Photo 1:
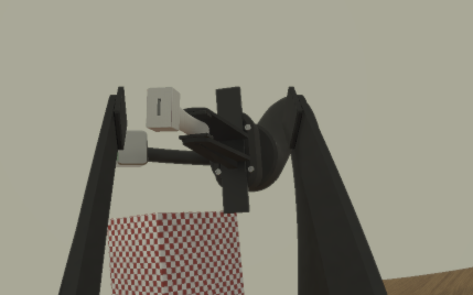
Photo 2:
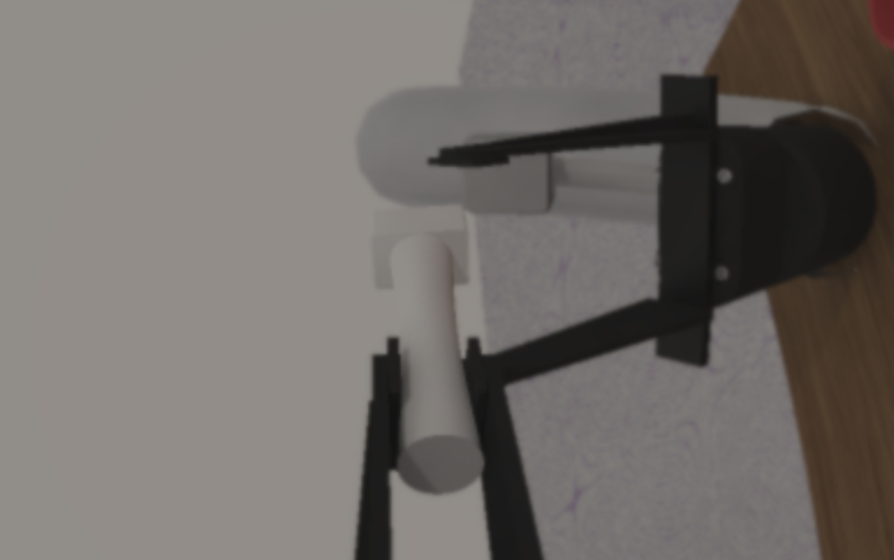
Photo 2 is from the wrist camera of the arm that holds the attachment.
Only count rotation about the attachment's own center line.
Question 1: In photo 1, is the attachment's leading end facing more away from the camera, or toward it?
Toward

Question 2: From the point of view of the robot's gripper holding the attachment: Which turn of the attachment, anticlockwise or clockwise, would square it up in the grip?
Clockwise
